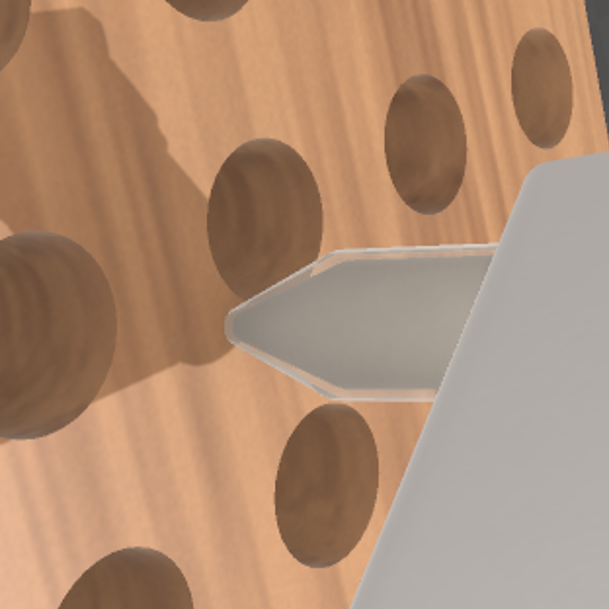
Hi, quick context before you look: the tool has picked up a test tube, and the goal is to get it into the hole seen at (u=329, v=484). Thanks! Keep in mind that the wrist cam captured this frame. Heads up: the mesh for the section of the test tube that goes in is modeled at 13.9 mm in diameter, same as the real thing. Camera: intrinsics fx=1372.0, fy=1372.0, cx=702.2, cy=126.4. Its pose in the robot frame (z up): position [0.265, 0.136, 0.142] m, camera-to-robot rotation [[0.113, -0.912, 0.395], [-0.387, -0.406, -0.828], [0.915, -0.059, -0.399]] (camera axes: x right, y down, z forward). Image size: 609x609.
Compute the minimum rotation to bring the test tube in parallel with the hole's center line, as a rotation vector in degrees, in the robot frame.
[-1, -1, 0]
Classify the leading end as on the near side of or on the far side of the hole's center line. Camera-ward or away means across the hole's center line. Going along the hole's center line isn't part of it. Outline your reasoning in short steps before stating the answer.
Leading end at (236, 326), hole at (329, 484)
Gap along the axis ≈ 0.2 mm
Pushed straight in, it lands at (235, 326)
Its miss has a component of 108.2 px to the near side
Scale that way ≈ 6.73 px/mm
Offset = 108.2 / 6.73 = 16.1 mm
So: near side
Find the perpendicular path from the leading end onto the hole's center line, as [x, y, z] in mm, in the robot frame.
[-11.4, -18.9, 0.0]
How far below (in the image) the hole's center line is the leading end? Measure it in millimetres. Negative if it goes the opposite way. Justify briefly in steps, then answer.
Leading end at (236, 326), hole at (329, 484)
Gap along the axis ≈ 0.2 mm
Pushed straight in, it lands at (235, 326)
Its miss has a component of 155.5 px toward the top of the picture
Scale that way ≈ 10.22 px/mm
Offset = 155.5 / 10.22 = 15.2 mm
So: -15.2
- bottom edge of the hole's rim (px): (322, 567)
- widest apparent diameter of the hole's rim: 167 px
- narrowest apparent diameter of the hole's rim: 102 px
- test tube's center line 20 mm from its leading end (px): (412, 323)
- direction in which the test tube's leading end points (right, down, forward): [-0.92, 0.07, 0.38]
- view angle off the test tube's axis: 49 deg
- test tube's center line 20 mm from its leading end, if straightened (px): (409, 325)
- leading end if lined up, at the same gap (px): (331, 484)
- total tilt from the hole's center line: 1 deg
